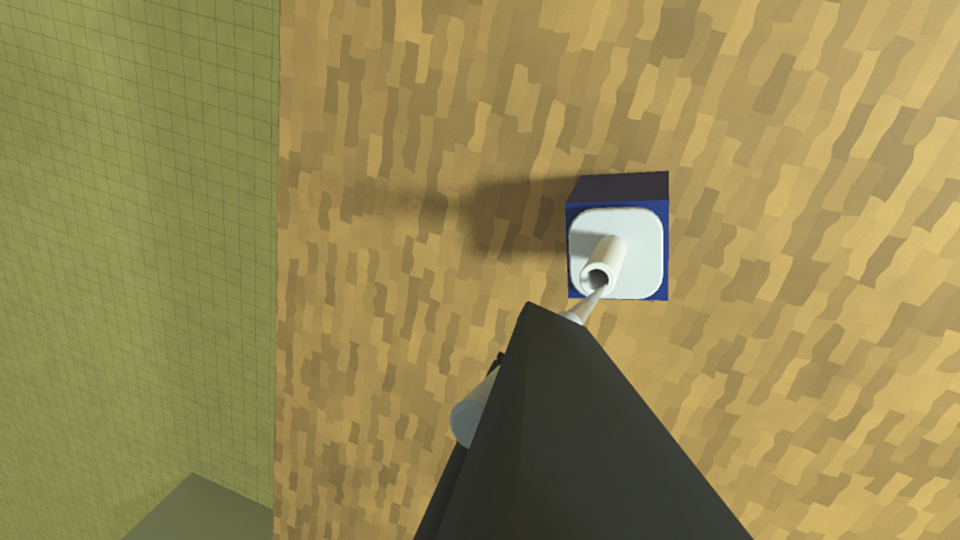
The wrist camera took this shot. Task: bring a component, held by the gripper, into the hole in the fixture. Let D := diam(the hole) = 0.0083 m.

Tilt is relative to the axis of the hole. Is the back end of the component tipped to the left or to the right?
left

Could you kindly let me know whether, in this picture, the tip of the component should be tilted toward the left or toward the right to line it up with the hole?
The tip should be tilted toward the left.

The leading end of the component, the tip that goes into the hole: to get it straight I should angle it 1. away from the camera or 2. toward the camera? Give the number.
2

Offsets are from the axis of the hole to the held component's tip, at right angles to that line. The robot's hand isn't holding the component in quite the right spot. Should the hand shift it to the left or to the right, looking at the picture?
It should shift it to the left.

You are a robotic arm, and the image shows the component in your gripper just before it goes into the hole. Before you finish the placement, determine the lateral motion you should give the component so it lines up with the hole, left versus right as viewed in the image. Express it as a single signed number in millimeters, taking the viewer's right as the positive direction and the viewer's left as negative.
-3 mm
